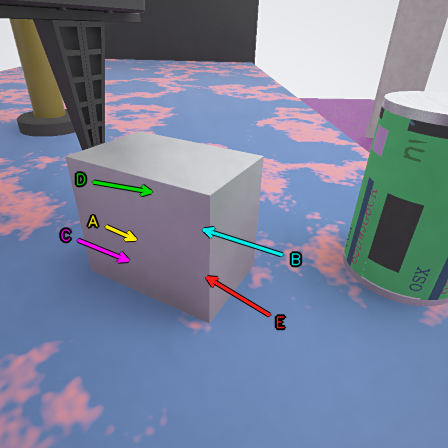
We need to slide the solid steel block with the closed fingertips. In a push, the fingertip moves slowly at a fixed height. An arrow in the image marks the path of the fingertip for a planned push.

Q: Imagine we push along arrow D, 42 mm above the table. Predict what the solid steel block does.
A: It slides, and turns clockwise by about 5° (seen from above).
